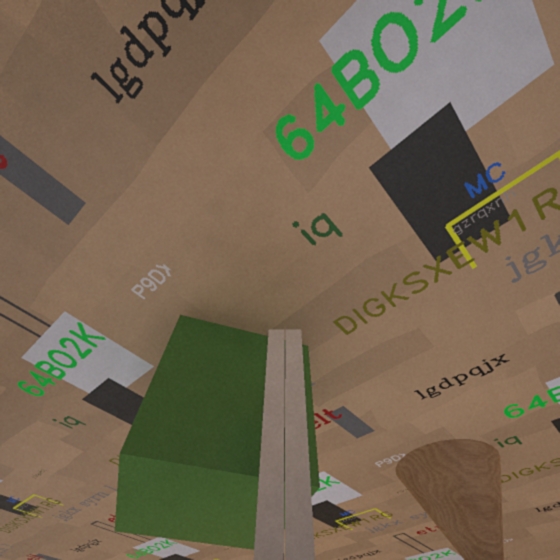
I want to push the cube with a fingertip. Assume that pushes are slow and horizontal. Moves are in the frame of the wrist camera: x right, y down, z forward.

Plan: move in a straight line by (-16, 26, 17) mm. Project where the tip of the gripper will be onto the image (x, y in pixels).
(240, 402)

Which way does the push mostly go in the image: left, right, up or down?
down

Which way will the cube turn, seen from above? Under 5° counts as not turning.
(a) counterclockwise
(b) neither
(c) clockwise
b

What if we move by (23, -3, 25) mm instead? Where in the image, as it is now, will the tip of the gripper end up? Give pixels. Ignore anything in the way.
(342, 321)

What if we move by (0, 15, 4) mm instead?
(284, 385)

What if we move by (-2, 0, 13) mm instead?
(279, 333)

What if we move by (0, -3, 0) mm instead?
(284, 332)
